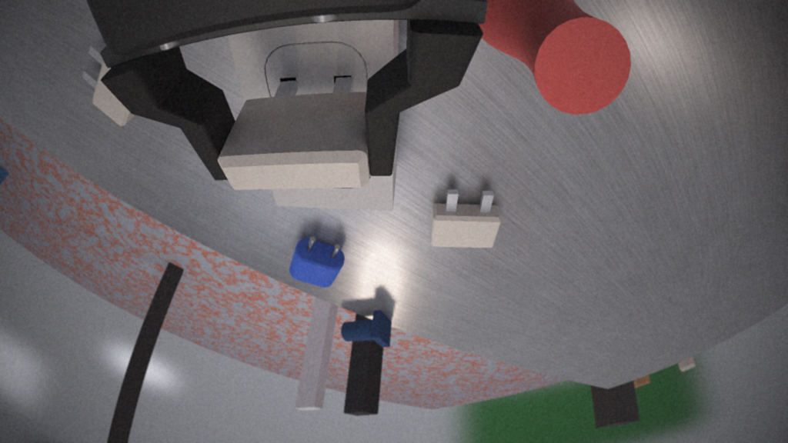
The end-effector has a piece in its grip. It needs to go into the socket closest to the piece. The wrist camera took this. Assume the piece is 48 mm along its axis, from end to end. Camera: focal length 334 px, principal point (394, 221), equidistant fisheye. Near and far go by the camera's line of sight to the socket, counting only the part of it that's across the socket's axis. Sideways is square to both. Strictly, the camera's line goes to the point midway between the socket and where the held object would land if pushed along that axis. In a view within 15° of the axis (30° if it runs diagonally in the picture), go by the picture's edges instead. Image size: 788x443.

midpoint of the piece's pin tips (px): (316, 82)
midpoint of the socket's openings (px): (315, 81)
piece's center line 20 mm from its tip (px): (307, 114)
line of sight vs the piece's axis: 35°
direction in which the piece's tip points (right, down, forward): [0.00, -0.83, 0.55]
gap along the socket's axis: 1.2 mm
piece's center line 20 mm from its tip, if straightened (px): (302, 108)
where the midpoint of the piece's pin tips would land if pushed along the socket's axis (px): (317, 81)
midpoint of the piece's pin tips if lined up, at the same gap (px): (314, 82)
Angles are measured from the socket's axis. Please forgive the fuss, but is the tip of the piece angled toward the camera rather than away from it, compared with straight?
Yes
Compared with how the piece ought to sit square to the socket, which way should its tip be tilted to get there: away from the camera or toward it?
Away from the camera
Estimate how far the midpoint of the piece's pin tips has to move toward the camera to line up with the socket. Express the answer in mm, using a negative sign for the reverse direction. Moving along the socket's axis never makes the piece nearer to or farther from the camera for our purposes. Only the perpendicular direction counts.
-0.6
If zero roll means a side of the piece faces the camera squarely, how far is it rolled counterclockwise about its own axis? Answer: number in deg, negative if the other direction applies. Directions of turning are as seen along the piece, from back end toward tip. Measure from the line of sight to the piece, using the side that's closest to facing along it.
23
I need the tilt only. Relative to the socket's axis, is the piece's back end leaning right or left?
right
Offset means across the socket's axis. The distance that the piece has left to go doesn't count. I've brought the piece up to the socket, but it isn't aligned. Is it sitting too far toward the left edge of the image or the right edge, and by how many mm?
The right edge, 0.8 mm
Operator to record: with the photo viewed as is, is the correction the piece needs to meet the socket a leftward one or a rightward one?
Leftward
